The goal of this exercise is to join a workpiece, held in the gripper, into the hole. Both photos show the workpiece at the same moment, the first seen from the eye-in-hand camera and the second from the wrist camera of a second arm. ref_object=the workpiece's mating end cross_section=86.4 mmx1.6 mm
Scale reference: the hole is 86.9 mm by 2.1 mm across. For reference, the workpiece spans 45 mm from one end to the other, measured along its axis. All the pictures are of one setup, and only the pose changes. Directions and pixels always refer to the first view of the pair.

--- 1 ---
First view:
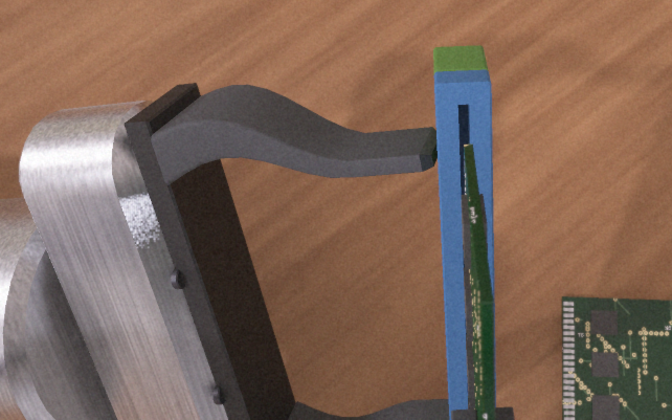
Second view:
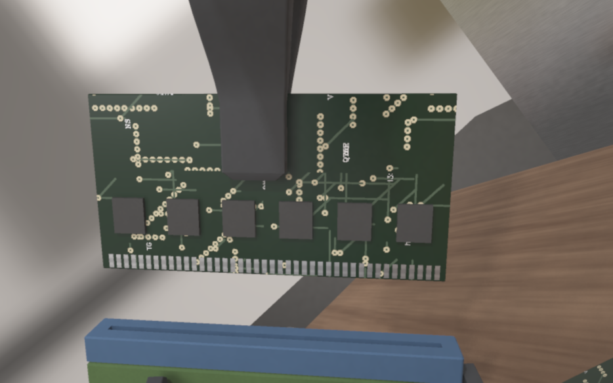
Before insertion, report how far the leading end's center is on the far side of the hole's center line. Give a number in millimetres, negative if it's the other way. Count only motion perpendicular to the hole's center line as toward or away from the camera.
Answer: 0.0
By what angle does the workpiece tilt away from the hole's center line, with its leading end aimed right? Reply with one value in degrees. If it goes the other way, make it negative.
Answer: 0
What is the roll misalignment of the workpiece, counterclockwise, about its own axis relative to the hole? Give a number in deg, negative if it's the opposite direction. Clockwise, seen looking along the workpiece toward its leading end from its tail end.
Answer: 0
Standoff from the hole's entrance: 17.2 mm

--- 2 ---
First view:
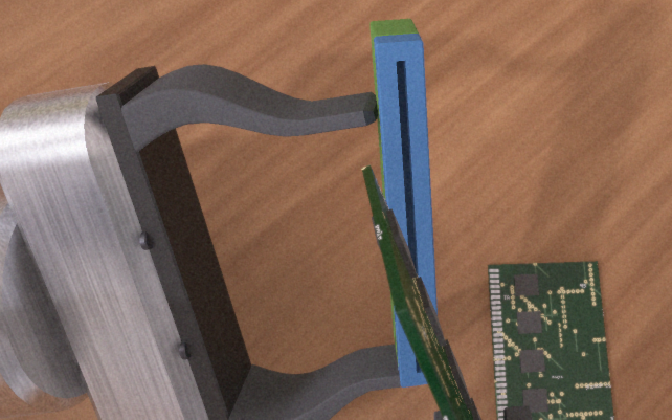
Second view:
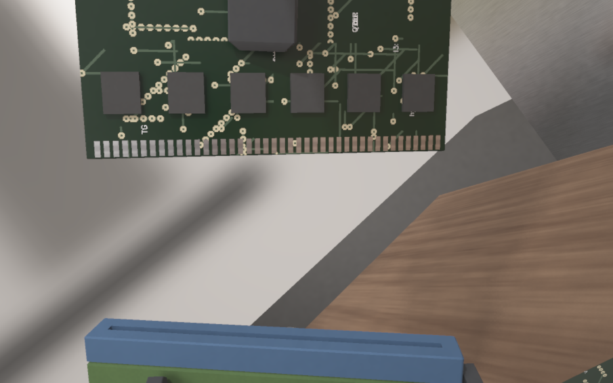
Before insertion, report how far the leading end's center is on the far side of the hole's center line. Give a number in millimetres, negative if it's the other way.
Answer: +2.6
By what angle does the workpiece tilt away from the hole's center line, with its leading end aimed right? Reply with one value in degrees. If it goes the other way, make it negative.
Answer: -3
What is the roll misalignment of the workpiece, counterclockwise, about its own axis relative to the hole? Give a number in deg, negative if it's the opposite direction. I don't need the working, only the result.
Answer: +17
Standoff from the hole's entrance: 47.2 mm

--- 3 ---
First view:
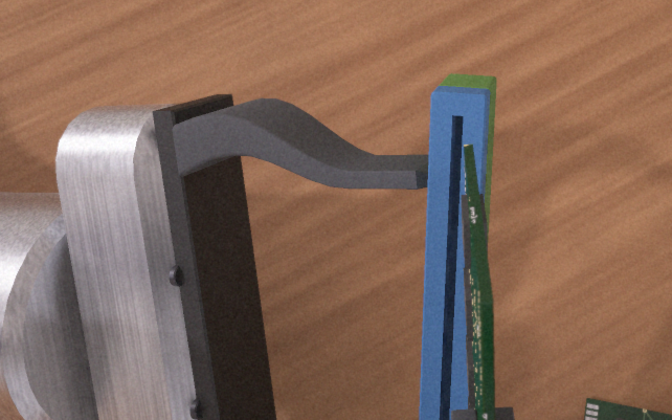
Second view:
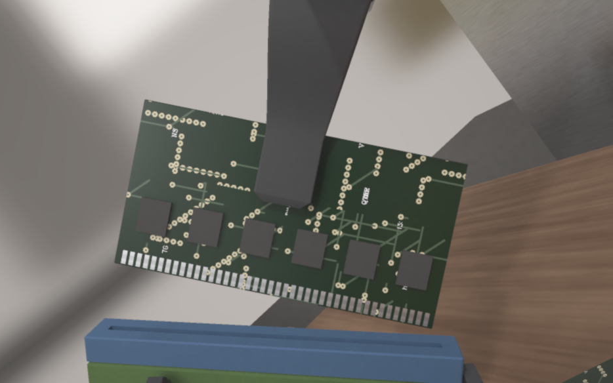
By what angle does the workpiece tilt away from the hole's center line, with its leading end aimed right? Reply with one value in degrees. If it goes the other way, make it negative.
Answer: -12
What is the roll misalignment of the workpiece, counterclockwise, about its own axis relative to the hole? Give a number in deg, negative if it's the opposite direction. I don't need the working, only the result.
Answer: +4
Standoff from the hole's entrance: 8.6 mm

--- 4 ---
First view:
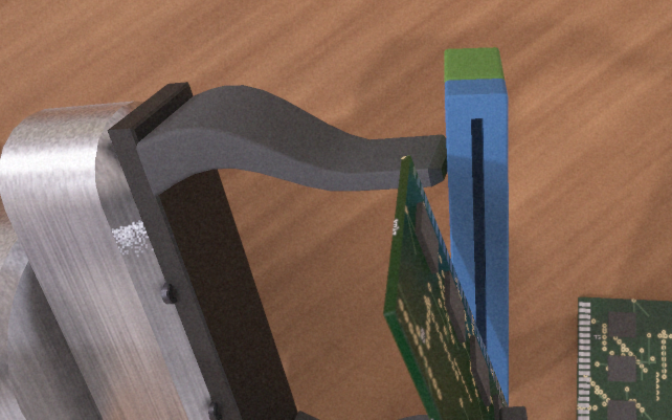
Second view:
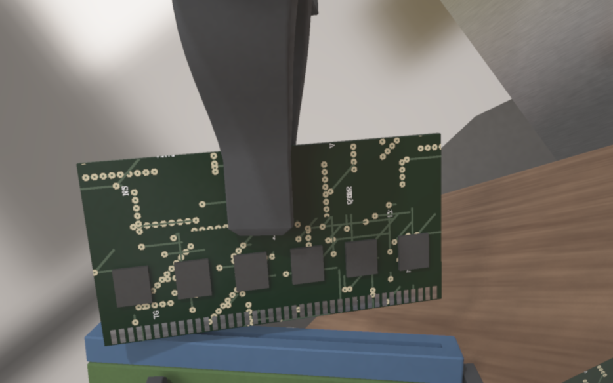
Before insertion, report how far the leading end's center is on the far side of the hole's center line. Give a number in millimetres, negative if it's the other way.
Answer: +3.4
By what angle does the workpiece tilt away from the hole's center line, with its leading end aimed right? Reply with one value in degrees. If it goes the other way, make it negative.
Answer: 0
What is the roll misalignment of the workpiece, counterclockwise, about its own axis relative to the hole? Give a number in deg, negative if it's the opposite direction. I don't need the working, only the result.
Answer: +16
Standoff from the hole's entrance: 4.8 mm

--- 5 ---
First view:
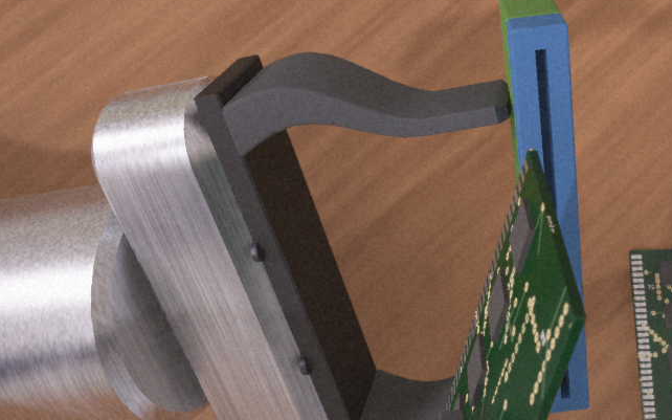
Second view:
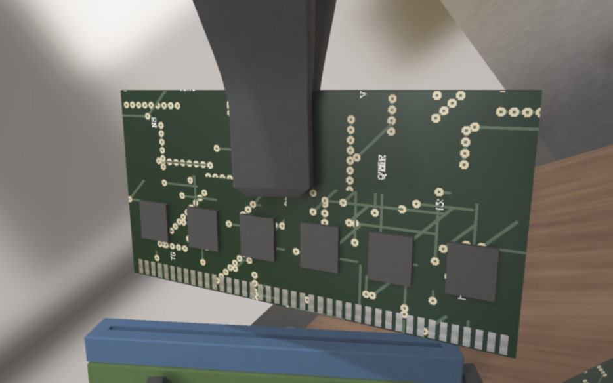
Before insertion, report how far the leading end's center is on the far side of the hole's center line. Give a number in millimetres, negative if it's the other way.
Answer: +6.9
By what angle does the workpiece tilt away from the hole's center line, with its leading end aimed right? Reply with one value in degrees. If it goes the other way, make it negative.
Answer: 0
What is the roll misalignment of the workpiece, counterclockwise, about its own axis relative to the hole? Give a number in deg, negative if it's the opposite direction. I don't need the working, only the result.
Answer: -21
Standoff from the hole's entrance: 18.2 mm

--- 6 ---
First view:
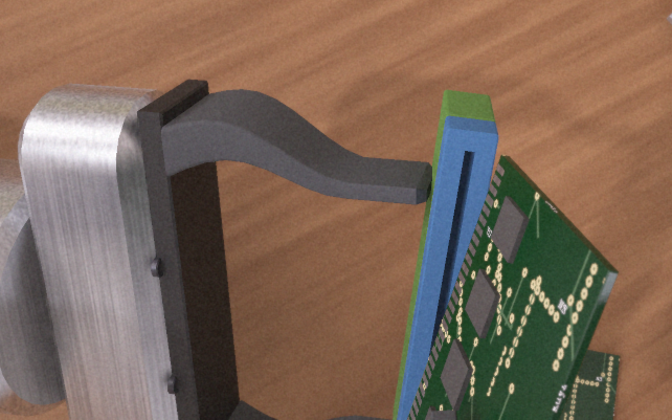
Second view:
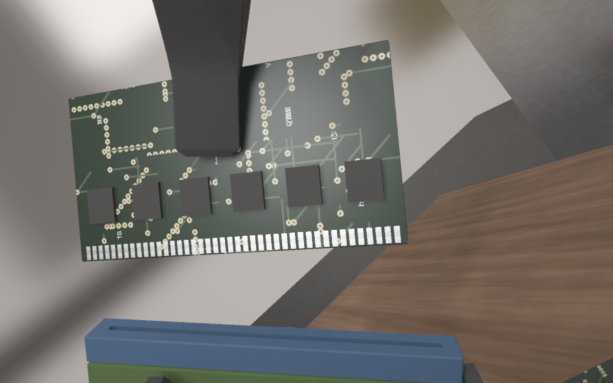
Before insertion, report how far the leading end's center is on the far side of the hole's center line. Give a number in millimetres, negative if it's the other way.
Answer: -9.7
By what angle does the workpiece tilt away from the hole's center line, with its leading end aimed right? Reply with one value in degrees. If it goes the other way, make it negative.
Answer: -13
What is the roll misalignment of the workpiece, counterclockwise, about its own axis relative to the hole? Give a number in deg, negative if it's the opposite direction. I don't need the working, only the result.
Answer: -11
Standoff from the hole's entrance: 23.4 mm
